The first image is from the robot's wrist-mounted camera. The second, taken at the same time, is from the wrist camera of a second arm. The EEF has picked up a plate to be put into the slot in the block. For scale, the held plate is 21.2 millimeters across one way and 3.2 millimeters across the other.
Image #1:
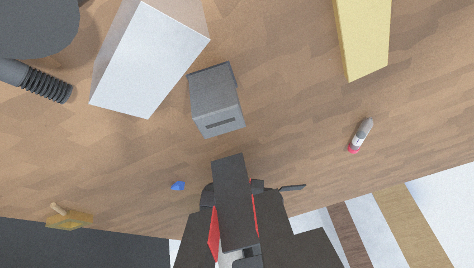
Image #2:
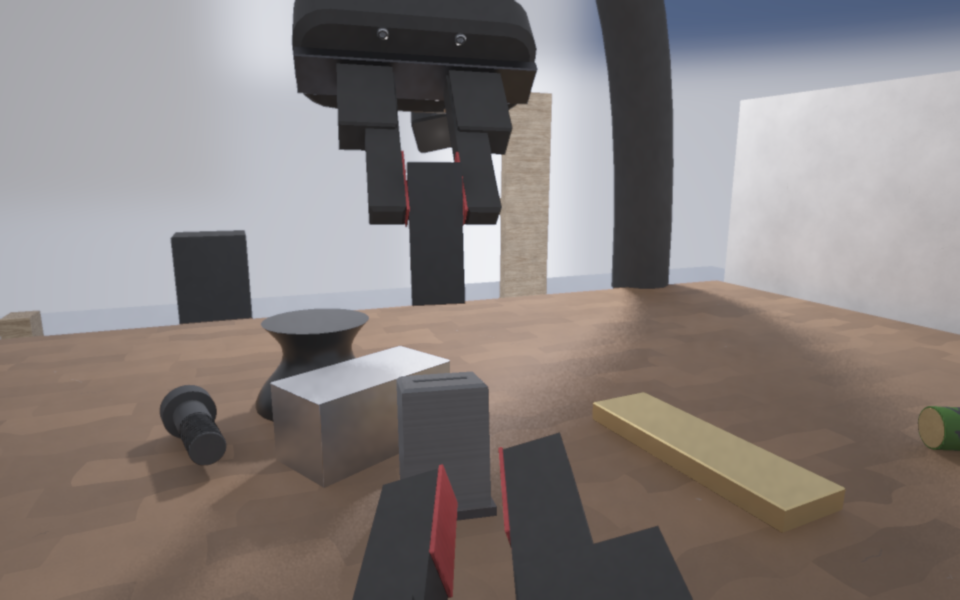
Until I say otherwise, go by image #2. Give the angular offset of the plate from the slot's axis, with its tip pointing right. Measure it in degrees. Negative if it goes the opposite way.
0.2
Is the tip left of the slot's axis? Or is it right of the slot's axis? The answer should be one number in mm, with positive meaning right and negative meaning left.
0.0
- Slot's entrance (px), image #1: (220, 123)
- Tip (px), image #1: (226, 158)
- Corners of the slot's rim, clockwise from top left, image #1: (205, 126), (234, 117), (235, 120), (207, 129)
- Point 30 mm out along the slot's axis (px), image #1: (226, 157)
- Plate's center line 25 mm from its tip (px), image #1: (233, 193)
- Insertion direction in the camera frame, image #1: [-0.18, -0.76, 0.62]
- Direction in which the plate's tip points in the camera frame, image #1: [-0.17, -0.76, 0.62]
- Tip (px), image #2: (438, 304)
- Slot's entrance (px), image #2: (440, 379)
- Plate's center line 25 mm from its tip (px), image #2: (436, 241)
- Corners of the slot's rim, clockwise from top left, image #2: (413, 380), (466, 376), (468, 378), (414, 382)
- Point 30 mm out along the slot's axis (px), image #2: (438, 305)
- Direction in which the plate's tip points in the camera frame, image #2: [0.03, 1.00, 0.09]
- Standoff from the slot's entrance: 30.1 mm
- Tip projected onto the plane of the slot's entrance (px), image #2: (440, 379)
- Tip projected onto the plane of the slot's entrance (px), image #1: (220, 123)
